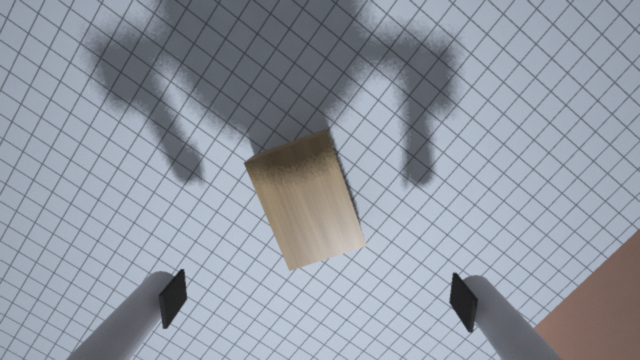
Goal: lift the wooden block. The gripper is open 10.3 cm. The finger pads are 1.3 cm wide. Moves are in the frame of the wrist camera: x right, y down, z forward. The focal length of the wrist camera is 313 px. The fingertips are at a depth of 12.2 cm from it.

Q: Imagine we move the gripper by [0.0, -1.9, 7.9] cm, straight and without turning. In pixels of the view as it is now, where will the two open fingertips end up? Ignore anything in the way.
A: [239, 212] and [399, 215]

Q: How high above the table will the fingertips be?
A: -2.6 cm

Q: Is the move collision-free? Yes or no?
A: No

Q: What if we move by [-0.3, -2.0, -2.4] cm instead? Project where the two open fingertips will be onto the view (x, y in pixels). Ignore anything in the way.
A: [142, 245] and [471, 249]

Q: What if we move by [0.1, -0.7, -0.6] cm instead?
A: [182, 269] and [459, 272]
